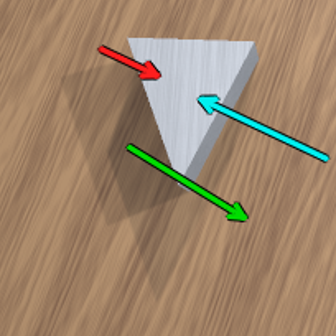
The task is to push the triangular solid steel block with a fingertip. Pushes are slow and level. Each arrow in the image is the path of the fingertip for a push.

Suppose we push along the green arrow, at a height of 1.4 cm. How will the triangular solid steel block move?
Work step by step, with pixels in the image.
The push goes from [129, 147] to [243, 217].
In the image, it goes mostly right.
The center of mass is at [191, 93].
The push's line passes below the center of mass.
Pushing right, below the center of mass, turns it counterclockwise.
Answer: It slides, and turns counterclockwise by about 25° (seen from above).
